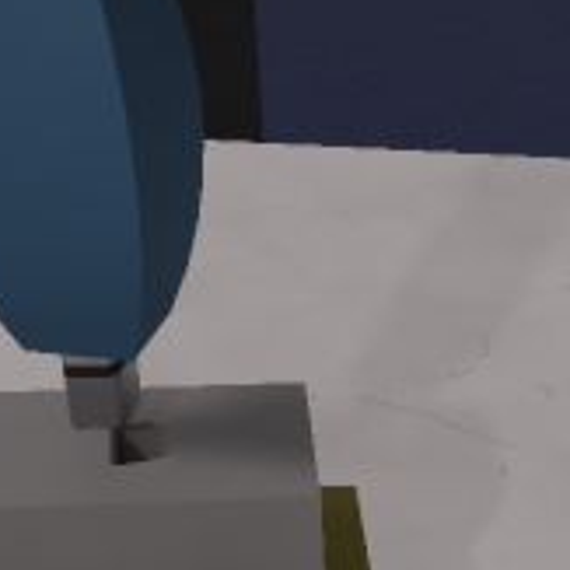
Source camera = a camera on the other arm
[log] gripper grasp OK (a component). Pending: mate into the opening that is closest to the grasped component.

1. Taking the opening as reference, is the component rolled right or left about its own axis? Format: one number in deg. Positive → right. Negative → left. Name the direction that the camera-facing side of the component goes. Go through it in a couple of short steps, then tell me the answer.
Across its bottom, its midline runs from (86, 409) to (132, 414)
Matched to the opening, that would run from (85, 412) to (133, 410)
So it's rolled about 18° left
=> -18
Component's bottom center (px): (109, 411)
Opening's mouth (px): (139, 441)
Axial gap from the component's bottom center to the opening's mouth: 2.8 mm
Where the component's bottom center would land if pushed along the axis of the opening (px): (112, 436)
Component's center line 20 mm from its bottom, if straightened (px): (84, 222)
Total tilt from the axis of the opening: 0 deg
